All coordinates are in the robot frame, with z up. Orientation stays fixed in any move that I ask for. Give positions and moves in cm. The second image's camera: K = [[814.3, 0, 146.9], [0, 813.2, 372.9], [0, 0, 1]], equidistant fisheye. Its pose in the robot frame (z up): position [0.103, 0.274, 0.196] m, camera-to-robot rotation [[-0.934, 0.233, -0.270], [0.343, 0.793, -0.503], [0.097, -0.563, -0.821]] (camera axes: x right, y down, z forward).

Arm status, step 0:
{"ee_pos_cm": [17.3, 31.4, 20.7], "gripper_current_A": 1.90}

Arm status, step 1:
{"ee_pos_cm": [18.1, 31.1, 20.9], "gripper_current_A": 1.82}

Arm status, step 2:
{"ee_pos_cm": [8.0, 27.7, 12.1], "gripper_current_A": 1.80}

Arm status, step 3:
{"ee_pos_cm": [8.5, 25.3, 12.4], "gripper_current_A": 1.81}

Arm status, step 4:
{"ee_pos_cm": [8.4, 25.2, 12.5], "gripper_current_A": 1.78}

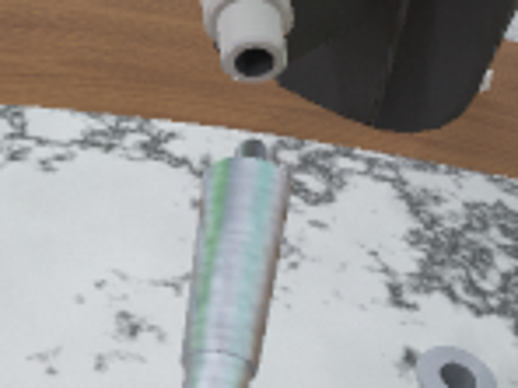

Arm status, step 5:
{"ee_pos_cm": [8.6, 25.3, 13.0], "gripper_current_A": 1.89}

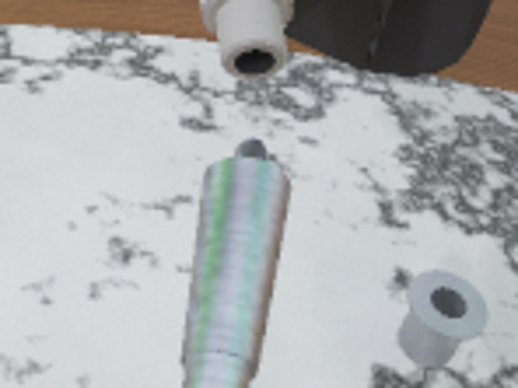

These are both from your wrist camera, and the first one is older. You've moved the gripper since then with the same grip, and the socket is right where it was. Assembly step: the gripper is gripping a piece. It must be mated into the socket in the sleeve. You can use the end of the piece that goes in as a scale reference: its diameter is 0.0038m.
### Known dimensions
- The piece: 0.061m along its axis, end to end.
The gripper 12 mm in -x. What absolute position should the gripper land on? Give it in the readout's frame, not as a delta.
[7.4, 25.3, 13.0]
